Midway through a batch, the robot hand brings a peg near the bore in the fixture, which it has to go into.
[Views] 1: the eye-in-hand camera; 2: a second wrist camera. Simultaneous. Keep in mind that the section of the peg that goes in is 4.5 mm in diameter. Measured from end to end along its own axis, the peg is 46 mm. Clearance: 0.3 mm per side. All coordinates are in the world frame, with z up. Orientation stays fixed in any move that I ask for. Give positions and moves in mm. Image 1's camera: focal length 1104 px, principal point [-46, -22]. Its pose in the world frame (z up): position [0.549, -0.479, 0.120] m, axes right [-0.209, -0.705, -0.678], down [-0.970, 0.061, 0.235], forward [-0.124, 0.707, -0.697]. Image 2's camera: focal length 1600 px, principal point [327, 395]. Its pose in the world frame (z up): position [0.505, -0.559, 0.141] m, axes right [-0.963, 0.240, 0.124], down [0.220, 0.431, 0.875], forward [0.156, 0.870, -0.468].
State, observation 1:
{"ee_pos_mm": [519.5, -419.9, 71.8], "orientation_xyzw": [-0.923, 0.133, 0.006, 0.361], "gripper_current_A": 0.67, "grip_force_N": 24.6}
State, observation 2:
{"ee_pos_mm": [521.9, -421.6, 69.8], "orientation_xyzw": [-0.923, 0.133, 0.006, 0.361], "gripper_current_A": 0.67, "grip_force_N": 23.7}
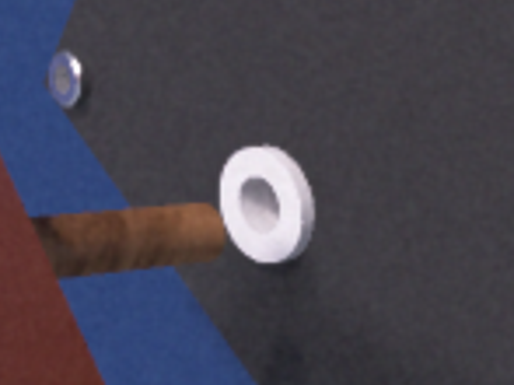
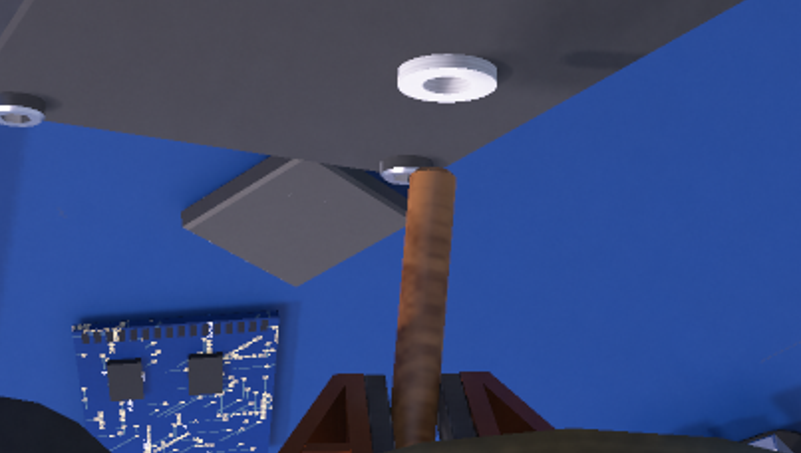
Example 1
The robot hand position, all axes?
[521.9, -421.6, 69.8]
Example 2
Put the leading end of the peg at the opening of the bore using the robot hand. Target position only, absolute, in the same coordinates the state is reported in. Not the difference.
[519.1, -418.8, 57.9]
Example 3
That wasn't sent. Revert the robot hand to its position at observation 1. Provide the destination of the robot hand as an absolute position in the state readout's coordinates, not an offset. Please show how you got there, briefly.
Now at [521.9, -421.6, 69.8]
Move by [-2.4, 1.7, 2.0]
x: 521.9 - 2.4 = 519.5
y: -421.6 + 1.7 = -419.9
z: 69.8 + 2.0 = 71.8
=> [519.5, -419.9, 71.8]
